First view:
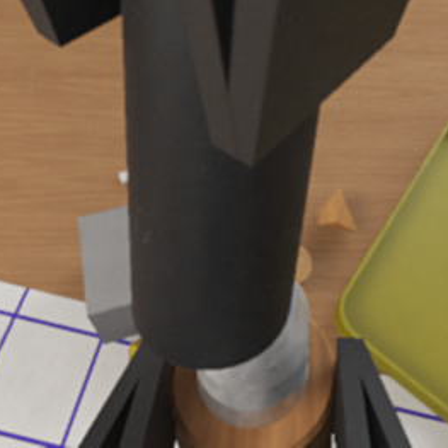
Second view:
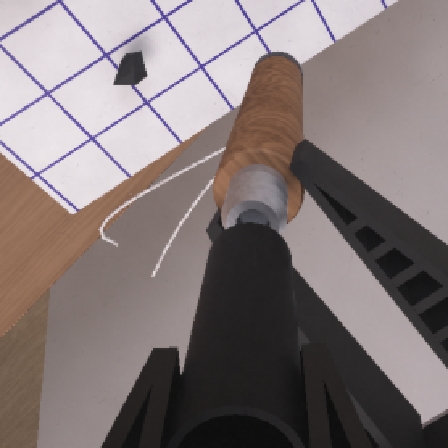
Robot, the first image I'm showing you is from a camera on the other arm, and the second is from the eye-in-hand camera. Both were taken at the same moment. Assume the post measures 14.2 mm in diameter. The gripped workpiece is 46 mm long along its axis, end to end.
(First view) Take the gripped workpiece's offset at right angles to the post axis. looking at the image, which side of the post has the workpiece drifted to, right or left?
left
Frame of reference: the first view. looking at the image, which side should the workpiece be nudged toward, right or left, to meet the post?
right
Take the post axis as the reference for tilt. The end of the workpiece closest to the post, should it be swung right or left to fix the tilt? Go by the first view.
It should be swung right.
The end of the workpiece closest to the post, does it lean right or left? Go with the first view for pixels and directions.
It leans left.
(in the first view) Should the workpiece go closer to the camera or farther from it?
Farther
